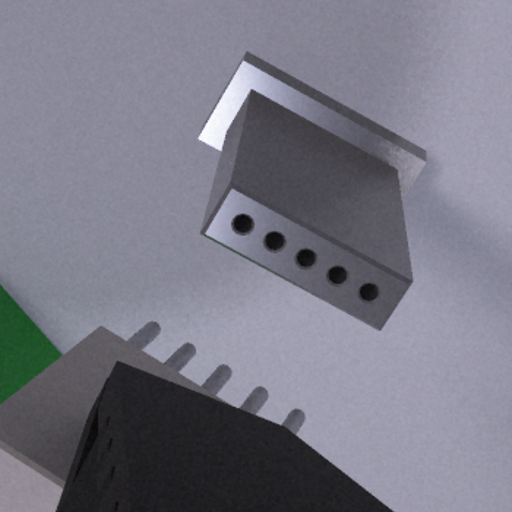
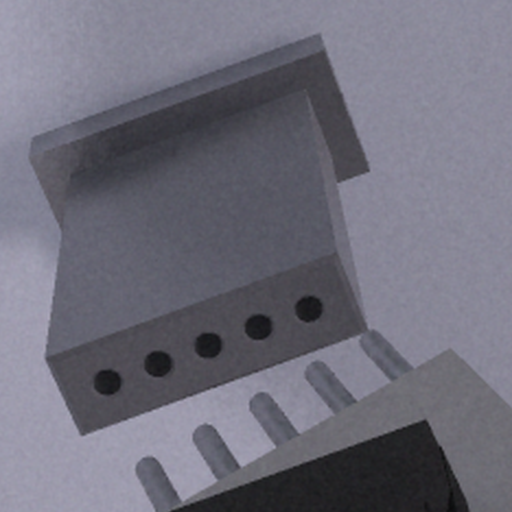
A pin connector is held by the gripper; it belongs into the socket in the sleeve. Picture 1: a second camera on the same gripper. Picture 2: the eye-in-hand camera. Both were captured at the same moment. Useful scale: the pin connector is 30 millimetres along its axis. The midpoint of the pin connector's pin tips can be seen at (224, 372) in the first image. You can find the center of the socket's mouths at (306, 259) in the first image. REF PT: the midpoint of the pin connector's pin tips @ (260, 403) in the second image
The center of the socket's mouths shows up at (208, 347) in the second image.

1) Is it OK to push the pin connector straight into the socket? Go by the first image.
No. Tilt the pin connector's tail end 13 degrees right and 7 degrees away from the camera, pivoting on its leading end. Roll it 3 degrees clockwise, as seen from its tail end. Move the pin connector 6.2 mm right and 2.6 mm toward the camera. Then push it straight in.
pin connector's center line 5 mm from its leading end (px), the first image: (206, 393)
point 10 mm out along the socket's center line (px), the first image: (304, 302)
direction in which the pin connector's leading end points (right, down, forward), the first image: [0.29, -0.16, 0.94]
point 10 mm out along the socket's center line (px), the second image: (211, 420)
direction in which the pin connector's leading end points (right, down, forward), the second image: [-0.36, -0.24, 0.90]
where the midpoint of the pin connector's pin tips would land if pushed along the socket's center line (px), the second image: (248, 260)
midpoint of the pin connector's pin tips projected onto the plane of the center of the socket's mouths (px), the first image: (240, 276)
